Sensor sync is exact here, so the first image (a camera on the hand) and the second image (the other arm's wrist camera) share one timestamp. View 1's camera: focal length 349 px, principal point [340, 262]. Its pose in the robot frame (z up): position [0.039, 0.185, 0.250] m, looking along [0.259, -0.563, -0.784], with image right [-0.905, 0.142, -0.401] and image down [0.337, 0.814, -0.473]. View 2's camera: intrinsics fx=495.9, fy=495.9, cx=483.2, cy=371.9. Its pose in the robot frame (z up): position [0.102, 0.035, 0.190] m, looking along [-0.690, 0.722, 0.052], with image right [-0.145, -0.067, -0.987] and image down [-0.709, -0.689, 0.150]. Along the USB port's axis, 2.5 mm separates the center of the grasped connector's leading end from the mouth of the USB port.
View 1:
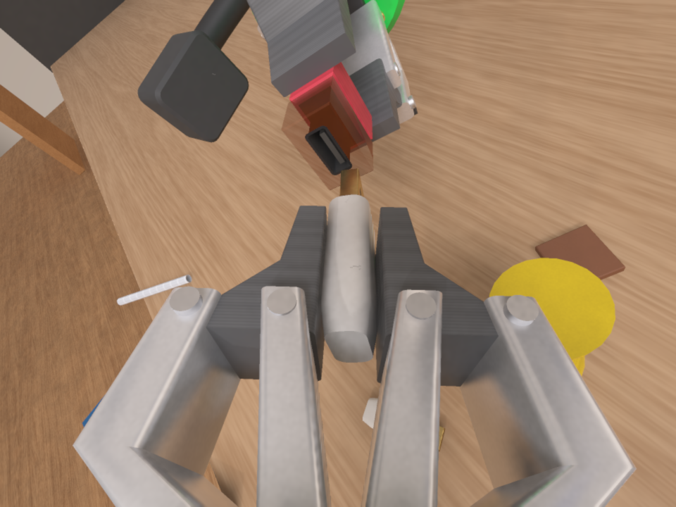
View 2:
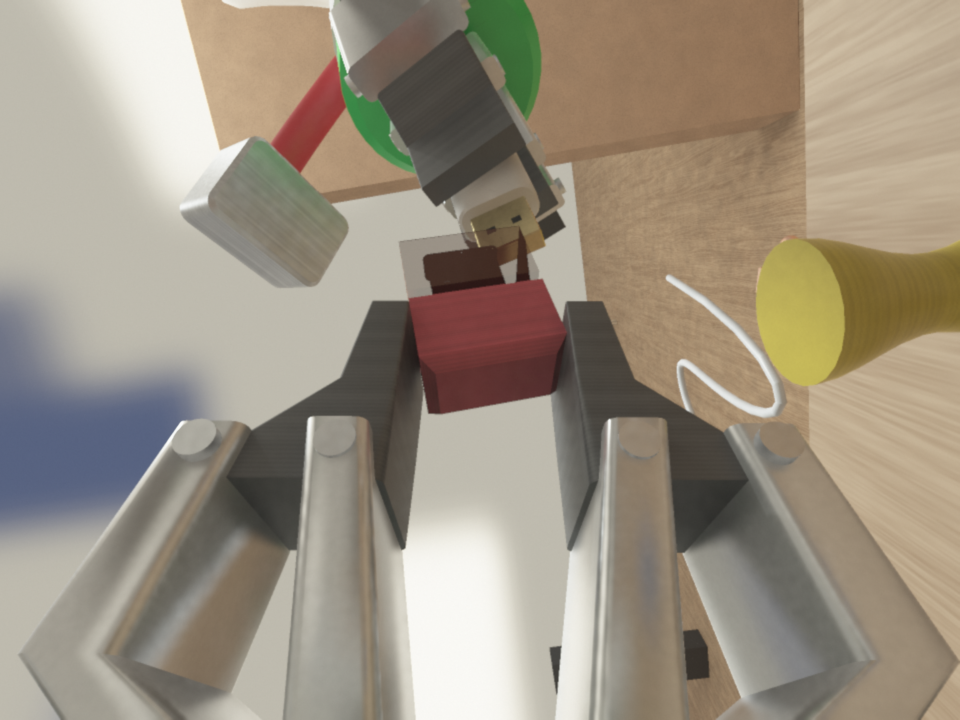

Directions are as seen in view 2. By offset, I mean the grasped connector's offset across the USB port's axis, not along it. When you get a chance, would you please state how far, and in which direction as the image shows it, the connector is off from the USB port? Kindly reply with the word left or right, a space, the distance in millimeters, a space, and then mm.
right 10.2 mm
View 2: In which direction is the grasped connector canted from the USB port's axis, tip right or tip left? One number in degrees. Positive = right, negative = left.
0
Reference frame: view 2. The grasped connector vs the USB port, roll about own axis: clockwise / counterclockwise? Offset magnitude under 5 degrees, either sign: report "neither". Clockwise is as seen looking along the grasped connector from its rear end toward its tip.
Clockwise
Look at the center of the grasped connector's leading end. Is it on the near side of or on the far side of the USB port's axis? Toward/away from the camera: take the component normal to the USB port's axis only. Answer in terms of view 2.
Far side
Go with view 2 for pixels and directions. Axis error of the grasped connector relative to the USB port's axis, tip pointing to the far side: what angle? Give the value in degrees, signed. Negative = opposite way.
0
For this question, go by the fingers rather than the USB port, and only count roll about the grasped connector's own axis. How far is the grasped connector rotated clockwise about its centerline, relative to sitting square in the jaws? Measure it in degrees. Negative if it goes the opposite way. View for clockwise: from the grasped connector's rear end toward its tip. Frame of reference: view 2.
-11
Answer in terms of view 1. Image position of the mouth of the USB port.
[329, 152]
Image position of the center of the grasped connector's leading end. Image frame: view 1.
[353, 187]
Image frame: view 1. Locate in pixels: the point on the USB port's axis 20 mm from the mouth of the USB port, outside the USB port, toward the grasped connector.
[323, 207]
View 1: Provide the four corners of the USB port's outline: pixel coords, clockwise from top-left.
[306, 136], [323, 127], [350, 166], [334, 173]
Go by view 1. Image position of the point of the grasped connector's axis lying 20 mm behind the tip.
[352, 245]
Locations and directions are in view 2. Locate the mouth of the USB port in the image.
[460, 263]
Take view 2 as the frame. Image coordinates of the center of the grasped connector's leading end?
[514, 251]
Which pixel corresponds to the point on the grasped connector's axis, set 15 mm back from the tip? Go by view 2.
[496, 207]
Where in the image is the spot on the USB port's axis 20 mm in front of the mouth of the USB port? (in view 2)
[443, 204]
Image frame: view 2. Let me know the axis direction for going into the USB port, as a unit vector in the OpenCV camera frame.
[0.21, 0.76, -0.62]
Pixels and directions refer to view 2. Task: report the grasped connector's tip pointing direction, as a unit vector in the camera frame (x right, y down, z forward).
[0.21, 0.76, -0.62]
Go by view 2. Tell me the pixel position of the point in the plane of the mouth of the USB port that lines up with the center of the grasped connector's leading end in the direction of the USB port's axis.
[517, 259]
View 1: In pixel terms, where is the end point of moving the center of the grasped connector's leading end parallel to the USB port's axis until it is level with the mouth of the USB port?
[353, 181]
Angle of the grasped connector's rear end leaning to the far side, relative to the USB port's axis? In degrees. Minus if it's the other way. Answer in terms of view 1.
0
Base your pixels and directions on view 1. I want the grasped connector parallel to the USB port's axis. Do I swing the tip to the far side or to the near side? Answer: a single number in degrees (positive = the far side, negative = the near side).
0
